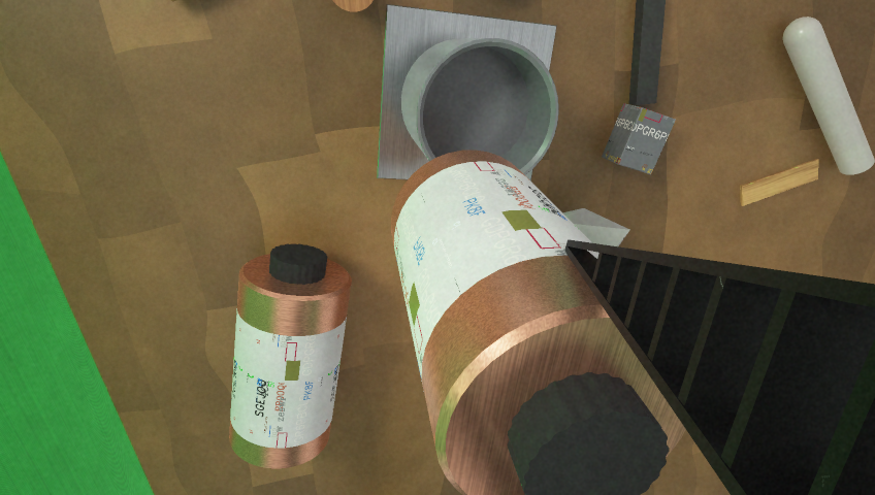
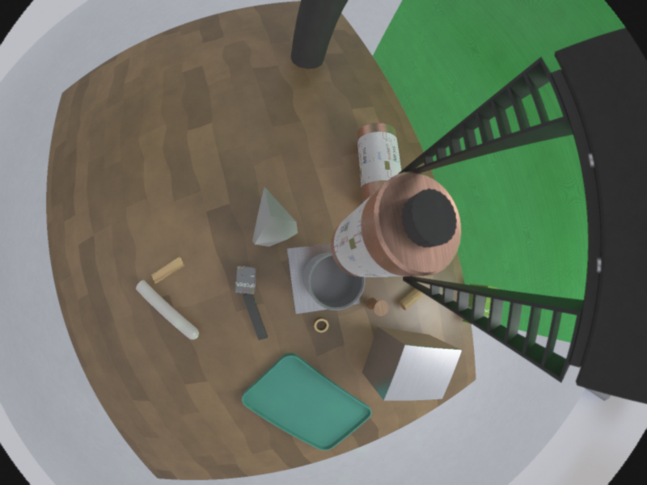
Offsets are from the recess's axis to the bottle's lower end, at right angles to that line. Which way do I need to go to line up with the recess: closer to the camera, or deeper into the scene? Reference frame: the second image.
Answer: Closer to the camera.
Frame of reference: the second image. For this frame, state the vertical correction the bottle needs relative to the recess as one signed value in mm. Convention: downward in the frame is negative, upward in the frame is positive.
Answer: -43.7 mm
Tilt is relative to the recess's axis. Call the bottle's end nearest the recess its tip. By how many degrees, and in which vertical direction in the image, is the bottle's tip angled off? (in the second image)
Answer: 4° down
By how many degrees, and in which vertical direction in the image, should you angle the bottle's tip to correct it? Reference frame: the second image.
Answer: 4° up
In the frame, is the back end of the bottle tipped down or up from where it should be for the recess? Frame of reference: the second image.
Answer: up
